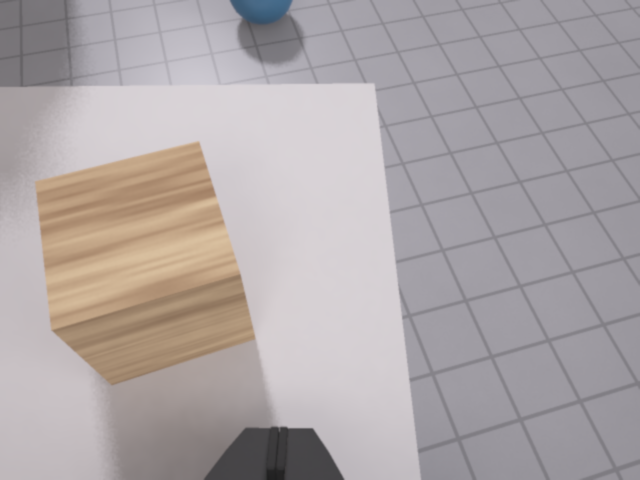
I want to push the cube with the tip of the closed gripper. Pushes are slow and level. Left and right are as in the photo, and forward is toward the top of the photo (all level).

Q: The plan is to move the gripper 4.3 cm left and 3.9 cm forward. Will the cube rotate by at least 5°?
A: Yes

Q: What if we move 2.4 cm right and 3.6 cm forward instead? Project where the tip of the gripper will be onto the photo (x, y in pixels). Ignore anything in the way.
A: (360, 329)

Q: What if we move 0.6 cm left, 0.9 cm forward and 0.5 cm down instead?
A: (262, 420)

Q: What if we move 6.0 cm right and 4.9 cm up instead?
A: (556, 406)

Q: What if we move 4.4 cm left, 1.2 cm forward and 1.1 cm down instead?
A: (140, 414)
